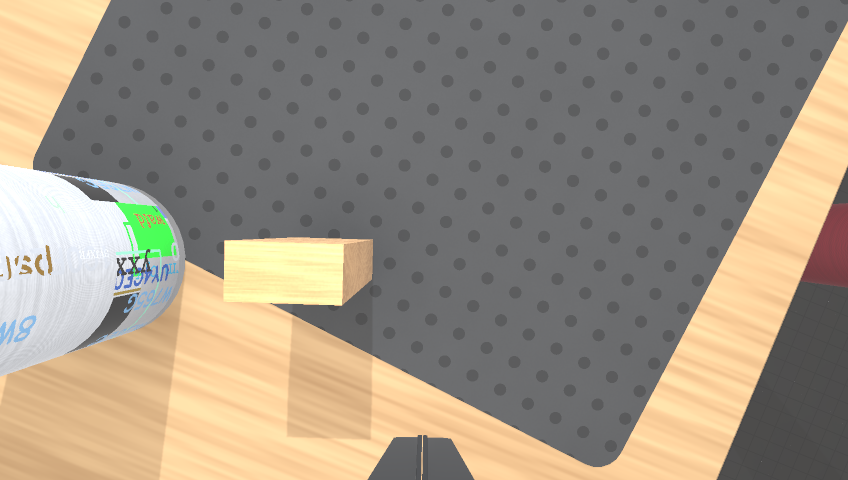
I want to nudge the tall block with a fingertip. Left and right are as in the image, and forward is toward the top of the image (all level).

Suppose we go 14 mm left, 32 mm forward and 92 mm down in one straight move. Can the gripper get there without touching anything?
No.
